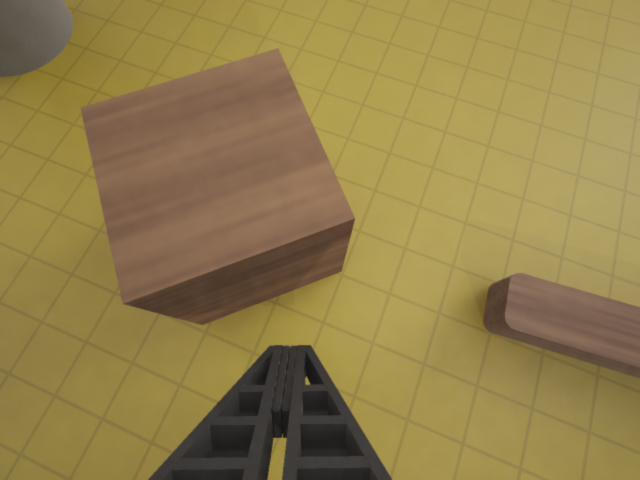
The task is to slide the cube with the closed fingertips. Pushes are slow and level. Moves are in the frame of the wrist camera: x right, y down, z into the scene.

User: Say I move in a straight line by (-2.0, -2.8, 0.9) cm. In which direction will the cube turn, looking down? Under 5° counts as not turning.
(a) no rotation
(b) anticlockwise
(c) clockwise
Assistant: c

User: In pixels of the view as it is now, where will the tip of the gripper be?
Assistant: (239, 271)

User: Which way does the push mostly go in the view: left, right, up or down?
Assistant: up
